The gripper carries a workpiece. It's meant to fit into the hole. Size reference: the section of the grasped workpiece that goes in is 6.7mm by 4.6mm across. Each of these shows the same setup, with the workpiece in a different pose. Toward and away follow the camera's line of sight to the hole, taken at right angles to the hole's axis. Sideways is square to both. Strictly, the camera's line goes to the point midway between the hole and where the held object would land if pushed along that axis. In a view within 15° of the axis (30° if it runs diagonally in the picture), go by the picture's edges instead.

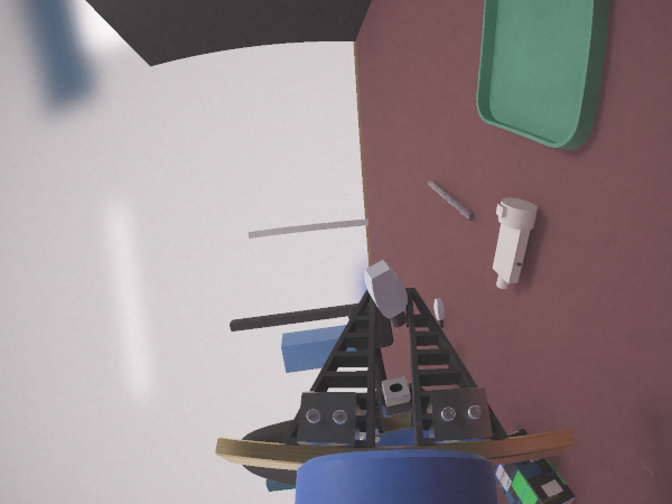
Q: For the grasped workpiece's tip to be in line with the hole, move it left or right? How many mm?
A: 1.9 mm left
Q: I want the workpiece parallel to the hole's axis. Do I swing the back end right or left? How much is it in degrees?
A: 12 degrees right
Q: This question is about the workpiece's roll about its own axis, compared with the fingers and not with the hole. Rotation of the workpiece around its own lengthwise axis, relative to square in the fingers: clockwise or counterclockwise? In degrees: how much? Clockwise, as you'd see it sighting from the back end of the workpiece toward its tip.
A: 26 degrees counterclockwise
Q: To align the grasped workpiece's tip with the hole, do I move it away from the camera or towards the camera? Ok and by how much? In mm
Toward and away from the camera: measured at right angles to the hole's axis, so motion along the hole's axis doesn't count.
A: 0.6 mm towards
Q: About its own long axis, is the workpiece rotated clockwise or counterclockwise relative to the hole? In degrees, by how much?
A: 14 degrees counterclockwise
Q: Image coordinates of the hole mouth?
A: (396, 387)
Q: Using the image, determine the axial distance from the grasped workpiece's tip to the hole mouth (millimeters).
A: 65.3

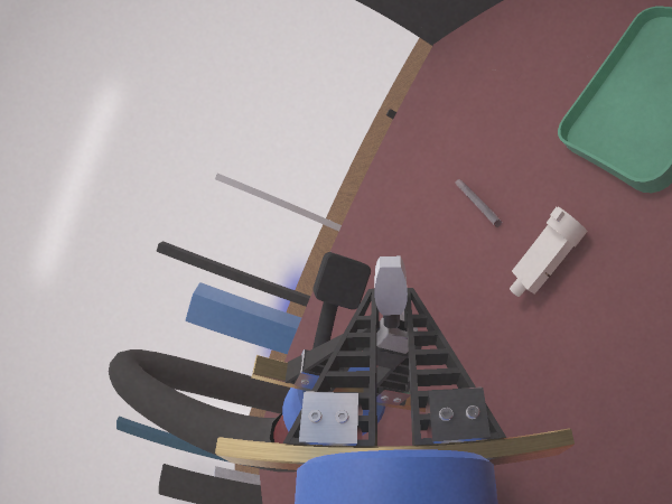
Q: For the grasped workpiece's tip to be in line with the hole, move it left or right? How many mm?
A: 4.0 mm right
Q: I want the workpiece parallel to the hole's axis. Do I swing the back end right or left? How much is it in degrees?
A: 22 degrees right
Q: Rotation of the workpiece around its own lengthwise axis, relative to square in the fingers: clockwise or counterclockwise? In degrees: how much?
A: 0 degrees
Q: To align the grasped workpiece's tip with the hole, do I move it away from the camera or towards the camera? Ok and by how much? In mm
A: 5.4 mm away
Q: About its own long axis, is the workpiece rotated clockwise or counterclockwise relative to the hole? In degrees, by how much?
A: 0 degrees
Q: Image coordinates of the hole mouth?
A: (403, 325)
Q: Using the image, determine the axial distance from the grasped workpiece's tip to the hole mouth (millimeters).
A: 1.5

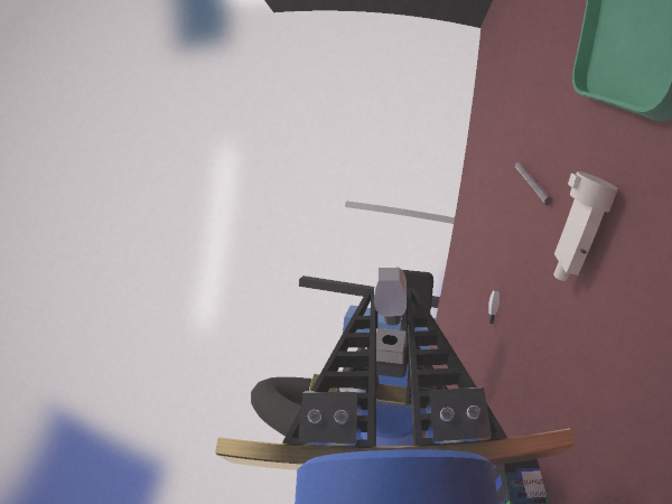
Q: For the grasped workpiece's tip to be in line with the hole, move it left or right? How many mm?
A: 1.6 mm left
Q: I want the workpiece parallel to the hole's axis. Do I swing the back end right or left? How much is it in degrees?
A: 2 degrees right
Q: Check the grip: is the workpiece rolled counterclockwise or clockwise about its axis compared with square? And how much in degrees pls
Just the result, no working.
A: 2 degrees clockwise
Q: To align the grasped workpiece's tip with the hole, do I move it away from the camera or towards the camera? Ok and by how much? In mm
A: 3.5 mm away
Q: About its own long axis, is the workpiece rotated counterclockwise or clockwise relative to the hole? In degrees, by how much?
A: 8 degrees counterclockwise
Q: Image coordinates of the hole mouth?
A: (389, 339)
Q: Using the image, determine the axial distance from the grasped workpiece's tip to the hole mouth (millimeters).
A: 20.4

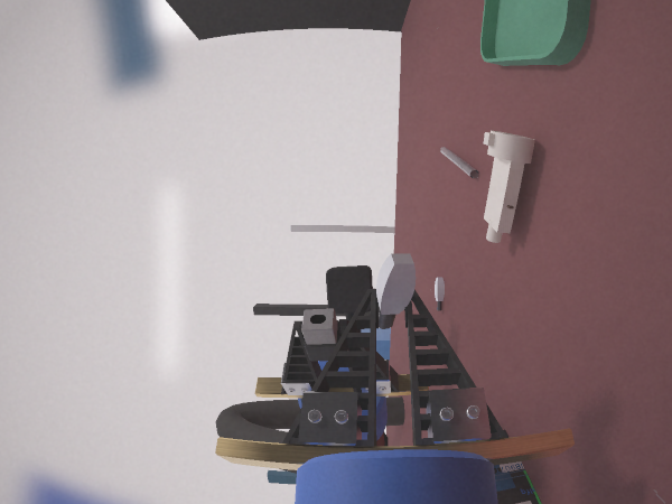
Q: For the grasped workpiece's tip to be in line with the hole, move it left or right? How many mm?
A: 27.8 mm left
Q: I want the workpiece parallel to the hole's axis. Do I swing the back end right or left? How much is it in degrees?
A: 11 degrees left
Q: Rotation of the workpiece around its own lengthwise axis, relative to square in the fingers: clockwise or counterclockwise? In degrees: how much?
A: 12 degrees counterclockwise
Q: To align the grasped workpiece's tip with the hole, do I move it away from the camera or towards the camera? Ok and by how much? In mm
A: 16.0 mm away
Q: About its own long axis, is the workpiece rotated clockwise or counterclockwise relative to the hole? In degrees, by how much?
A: 10 degrees counterclockwise
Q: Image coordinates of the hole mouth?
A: (317, 319)
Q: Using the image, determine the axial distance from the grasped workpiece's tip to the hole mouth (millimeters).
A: 7.7

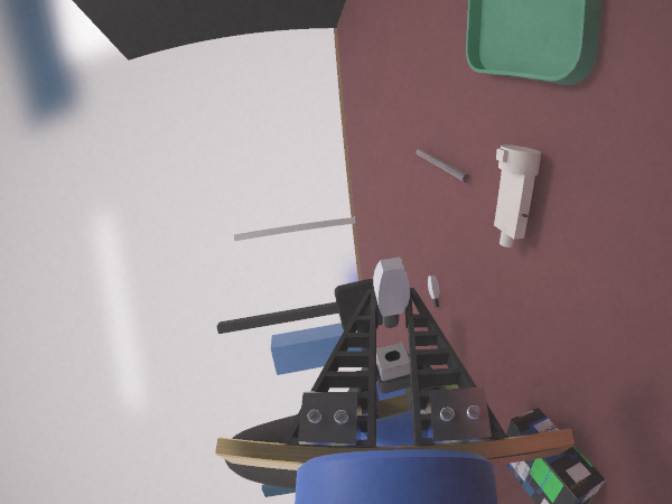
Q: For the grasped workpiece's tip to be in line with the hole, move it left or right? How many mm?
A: 0.4 mm right
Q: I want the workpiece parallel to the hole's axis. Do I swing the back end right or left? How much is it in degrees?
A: 2 degrees left
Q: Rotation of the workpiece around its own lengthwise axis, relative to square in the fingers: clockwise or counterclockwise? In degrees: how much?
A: 12 degrees counterclockwise
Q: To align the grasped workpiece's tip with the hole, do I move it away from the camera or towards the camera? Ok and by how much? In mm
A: 1.8 mm towards
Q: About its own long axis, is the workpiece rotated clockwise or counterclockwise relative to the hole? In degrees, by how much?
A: 3 degrees clockwise
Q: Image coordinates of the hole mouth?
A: (392, 356)
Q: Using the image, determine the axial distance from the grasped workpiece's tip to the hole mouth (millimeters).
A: 24.1

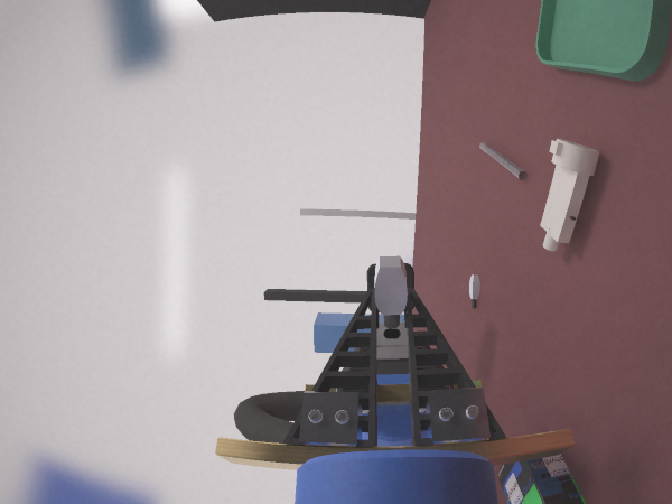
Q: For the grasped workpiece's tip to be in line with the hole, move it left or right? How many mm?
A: 0.0 mm
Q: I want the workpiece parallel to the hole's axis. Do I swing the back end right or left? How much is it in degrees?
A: 0 degrees
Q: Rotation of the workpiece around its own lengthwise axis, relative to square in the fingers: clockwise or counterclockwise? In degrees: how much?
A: 0 degrees
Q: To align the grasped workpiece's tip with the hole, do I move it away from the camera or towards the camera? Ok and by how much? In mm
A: 0.0 mm
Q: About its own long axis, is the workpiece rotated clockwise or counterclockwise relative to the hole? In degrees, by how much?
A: 0 degrees
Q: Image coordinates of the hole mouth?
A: (392, 333)
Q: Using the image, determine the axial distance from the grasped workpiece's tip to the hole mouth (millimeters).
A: 7.0

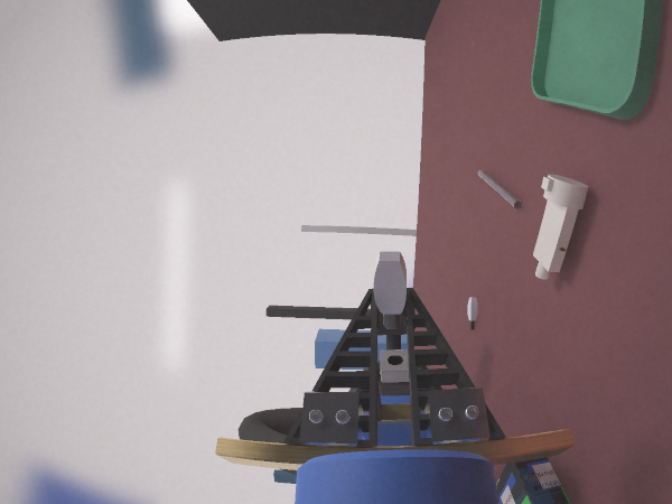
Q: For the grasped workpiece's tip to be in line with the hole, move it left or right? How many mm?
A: 1.2 mm right
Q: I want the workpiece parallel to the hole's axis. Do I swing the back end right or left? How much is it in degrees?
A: 0 degrees
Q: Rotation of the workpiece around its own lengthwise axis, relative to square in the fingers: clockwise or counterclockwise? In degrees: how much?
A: 4 degrees clockwise
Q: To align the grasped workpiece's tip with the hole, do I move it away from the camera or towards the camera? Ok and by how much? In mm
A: 0.9 mm away
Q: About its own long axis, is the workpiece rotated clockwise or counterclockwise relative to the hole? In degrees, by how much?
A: 4 degrees clockwise
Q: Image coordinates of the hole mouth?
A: (395, 360)
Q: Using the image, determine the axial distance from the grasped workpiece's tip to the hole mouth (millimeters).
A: 28.7

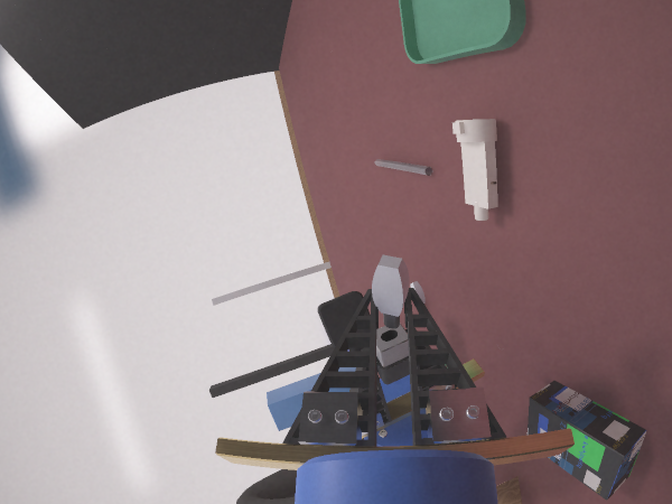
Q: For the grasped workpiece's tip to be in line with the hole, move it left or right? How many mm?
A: 1.9 mm left
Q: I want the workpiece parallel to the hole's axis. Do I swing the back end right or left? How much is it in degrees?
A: 4 degrees left
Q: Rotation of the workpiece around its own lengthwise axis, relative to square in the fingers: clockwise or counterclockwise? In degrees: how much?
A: 18 degrees clockwise
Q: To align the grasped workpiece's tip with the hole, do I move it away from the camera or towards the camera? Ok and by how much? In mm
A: 0.6 mm towards
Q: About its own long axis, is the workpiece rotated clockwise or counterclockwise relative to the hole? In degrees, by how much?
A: 43 degrees clockwise
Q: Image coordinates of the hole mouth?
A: (389, 335)
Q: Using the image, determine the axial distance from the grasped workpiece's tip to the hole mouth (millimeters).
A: 6.1
